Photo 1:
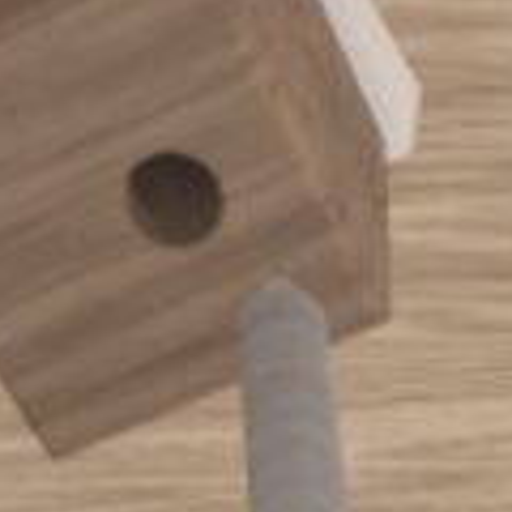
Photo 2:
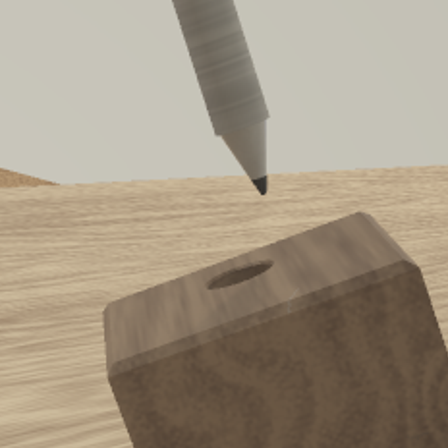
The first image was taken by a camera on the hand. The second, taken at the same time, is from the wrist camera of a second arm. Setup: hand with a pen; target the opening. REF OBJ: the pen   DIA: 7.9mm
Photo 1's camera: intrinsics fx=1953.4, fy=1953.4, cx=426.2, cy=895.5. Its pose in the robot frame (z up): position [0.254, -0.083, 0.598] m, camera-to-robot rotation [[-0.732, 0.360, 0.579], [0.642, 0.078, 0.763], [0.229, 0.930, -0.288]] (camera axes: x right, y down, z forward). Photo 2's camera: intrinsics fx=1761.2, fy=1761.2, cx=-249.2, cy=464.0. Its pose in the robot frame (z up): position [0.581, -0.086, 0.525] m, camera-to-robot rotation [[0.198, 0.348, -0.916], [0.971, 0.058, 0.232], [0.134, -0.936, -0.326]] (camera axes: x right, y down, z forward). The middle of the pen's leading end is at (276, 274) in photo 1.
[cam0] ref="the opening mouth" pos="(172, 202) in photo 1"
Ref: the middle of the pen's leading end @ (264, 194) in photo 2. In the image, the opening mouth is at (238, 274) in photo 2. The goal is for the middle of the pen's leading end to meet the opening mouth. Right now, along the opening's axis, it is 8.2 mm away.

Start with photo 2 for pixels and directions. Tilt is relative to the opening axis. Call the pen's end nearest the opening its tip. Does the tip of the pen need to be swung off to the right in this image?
Yes.

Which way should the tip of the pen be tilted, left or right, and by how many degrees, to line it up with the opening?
Right, 2 degrees

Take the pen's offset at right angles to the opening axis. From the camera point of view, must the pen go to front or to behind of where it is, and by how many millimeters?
To front, 7.9 mm

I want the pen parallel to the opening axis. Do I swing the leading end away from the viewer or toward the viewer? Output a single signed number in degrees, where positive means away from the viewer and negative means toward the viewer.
4

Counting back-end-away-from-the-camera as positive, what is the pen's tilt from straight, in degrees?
4 degrees

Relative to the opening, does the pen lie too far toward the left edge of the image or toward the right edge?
It lies too far toward the right edge.

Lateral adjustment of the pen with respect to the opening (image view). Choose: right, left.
Left
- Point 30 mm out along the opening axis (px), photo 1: (148, 357)
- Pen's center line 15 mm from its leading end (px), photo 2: (232, 94)
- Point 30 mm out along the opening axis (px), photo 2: (168, 75)
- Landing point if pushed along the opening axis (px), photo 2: (282, 246)
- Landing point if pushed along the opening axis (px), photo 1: (279, 235)
